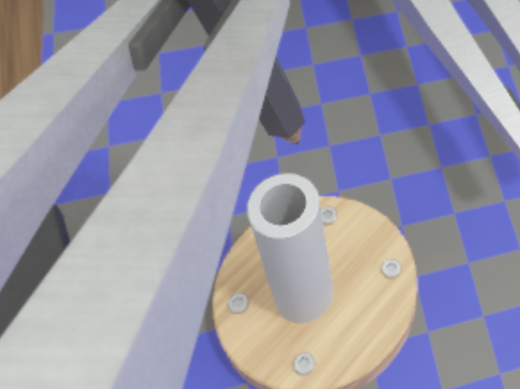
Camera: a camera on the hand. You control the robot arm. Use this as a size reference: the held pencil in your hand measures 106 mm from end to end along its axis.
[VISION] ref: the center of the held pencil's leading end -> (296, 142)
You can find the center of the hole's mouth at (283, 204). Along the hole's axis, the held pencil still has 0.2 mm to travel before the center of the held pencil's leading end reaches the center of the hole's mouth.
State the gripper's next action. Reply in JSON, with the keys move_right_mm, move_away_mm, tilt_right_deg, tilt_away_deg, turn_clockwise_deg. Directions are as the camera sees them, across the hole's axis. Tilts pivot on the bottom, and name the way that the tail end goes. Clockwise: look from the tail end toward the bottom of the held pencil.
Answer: {"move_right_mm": -6.4, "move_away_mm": -16.6, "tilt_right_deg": 7, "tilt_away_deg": 6, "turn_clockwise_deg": 0}
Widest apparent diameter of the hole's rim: 47 px
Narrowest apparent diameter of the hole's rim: 40 px
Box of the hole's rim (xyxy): [260, 183, 306, 225]
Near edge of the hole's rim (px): (287, 224)
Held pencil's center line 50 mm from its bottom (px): (250, 57)
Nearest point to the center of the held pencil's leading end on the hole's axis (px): (283, 203)
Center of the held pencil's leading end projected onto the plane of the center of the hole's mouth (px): (296, 143)
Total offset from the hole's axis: 1.78 cm
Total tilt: 10°
